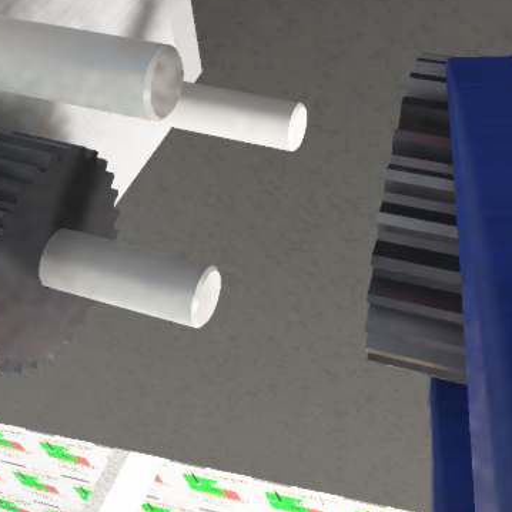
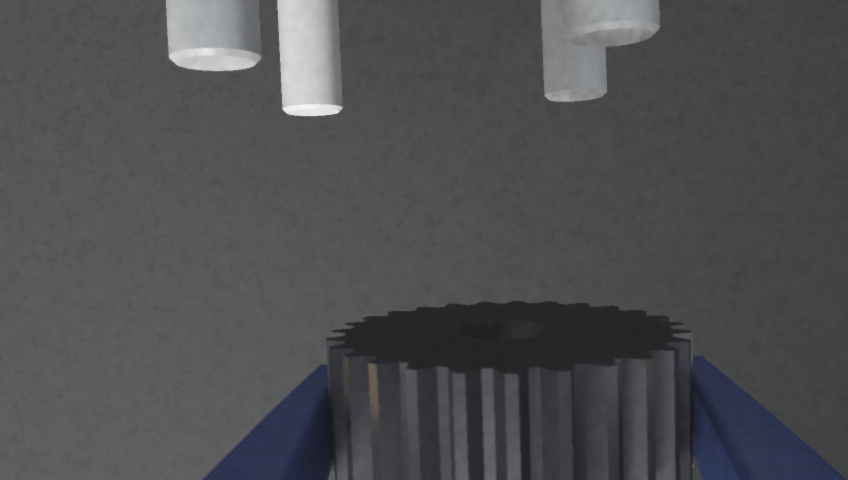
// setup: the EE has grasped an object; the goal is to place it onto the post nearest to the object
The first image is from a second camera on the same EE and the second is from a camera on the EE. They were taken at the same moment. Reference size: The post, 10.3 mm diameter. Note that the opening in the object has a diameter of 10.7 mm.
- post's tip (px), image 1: (167, 84)
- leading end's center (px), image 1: (400, 204)
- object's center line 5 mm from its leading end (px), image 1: (438, 211)
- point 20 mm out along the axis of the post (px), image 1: (312, 111)
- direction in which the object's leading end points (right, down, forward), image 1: [-0.96, -0.15, 0.23]
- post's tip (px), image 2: (611, 38)
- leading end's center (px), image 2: (505, 329)
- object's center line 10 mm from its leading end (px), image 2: (507, 416)
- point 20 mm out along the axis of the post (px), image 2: (617, 220)
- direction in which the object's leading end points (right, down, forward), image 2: [-0.03, -1.00, -0.07]
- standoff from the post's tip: 32 mm
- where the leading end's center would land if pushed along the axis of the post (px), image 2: (493, 45)
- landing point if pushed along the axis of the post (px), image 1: (180, 157)
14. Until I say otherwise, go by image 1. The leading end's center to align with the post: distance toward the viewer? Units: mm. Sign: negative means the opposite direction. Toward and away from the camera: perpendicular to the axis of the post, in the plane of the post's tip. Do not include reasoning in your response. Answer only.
9
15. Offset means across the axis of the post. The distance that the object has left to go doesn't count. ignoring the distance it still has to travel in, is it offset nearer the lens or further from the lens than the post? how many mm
further from the lens, 9 mm
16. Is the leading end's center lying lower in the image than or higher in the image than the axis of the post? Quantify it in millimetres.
9 mm lower
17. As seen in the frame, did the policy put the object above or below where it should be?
Below
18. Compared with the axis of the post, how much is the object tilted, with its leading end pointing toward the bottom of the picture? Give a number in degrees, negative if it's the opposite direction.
1.3
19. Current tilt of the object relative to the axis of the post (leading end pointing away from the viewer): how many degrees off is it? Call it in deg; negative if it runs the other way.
-2.3
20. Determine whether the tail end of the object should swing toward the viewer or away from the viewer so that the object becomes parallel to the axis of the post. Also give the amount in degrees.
2.3 deg toward
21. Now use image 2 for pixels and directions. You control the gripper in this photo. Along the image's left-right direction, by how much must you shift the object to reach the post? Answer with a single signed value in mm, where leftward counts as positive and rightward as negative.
-13 mm
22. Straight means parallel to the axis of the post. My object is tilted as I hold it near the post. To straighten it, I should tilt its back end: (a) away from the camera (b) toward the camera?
b
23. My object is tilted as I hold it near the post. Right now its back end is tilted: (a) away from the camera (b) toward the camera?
a
